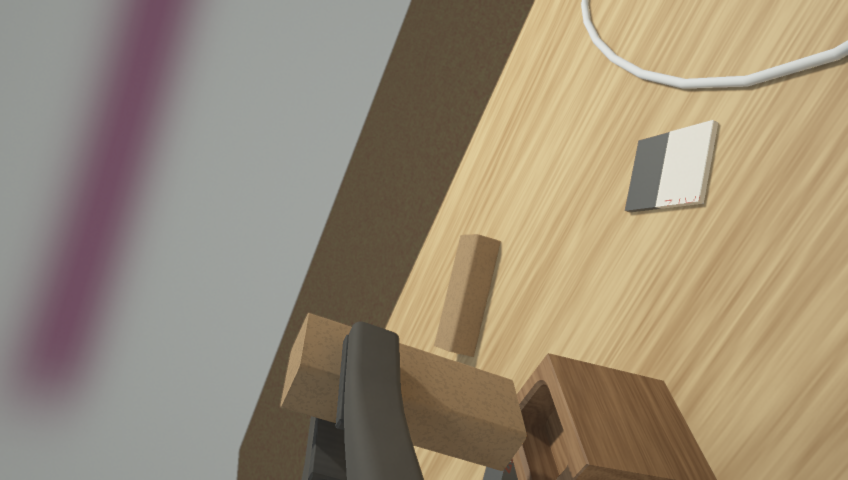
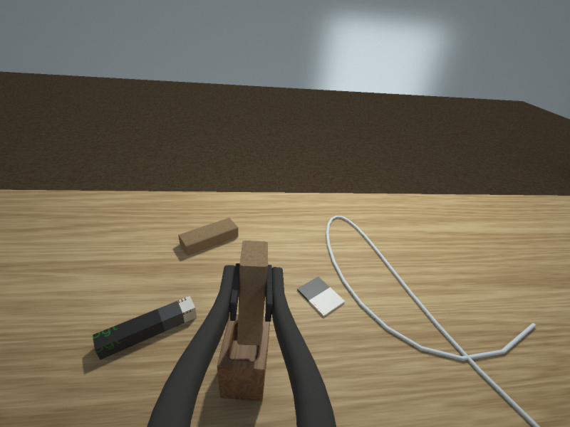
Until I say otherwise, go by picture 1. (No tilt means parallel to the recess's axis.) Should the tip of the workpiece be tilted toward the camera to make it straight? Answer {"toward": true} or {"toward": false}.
{"toward": false}
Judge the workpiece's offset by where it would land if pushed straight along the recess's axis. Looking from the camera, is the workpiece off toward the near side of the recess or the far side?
Near side
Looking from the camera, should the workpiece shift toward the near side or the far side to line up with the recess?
Far side
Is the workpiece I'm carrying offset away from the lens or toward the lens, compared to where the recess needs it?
It's offset toward the lens.
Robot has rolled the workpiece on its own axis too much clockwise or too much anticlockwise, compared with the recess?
anticlockwise
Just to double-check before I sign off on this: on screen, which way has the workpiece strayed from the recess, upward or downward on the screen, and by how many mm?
Upward, 2 mm
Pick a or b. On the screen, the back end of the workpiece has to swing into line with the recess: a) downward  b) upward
a
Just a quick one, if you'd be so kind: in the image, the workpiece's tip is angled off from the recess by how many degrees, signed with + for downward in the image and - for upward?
+6°
